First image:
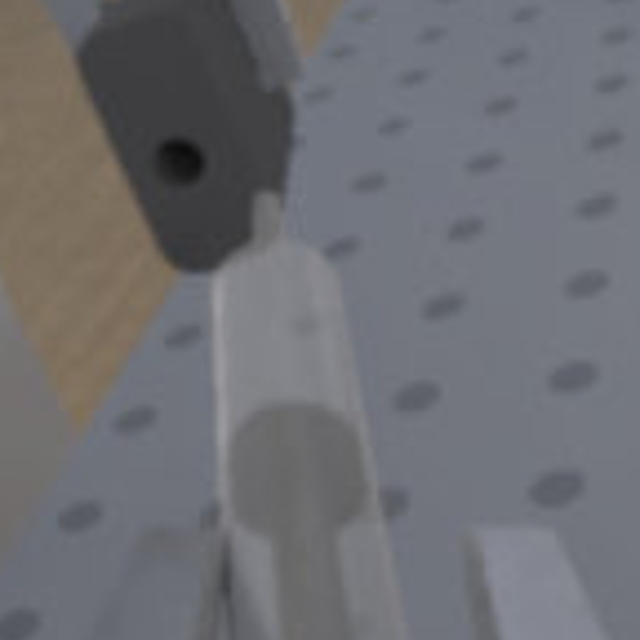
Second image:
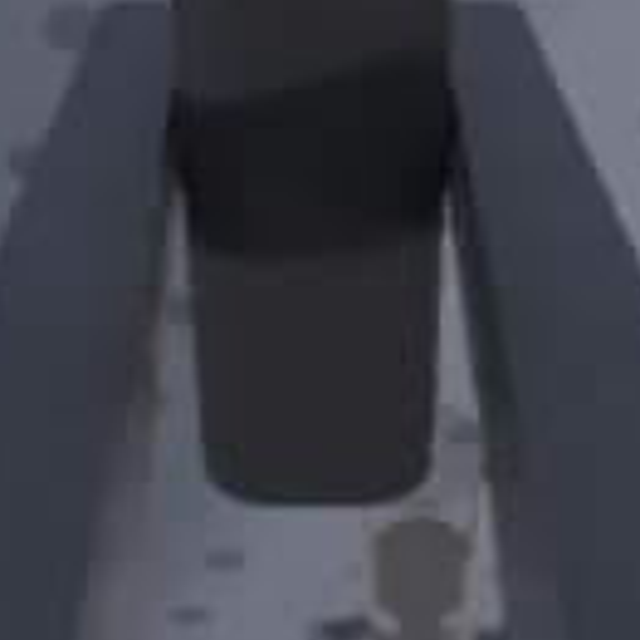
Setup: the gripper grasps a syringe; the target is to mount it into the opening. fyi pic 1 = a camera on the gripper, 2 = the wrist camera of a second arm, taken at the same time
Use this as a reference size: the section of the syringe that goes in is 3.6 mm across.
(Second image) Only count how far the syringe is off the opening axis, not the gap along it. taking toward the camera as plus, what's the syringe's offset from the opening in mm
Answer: -6.5 mm
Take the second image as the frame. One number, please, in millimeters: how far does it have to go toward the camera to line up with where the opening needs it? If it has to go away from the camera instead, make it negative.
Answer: +6.5 mm
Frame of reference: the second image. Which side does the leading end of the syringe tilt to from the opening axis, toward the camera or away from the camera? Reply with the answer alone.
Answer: Toward
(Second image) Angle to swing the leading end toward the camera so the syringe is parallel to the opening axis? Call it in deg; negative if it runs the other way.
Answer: -11
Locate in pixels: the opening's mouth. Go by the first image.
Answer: (179, 162)
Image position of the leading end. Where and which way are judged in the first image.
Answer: (266, 201)
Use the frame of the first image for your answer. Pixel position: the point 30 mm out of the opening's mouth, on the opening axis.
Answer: (146, 247)
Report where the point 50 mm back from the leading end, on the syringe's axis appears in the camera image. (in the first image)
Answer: (294, 461)
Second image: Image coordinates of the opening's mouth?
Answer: (306, 333)
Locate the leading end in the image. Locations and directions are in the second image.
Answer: (423, 354)
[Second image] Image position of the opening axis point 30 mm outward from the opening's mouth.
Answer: (310, 530)
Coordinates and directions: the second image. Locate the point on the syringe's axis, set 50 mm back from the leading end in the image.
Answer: (420, 564)
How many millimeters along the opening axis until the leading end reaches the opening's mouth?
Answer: 9.5 mm
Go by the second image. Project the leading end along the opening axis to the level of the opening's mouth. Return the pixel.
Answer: (426, 285)
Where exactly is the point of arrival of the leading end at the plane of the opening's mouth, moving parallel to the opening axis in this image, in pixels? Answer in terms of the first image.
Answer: (270, 176)
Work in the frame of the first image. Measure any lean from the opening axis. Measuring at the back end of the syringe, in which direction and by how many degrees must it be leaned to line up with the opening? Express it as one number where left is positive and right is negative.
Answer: +8°
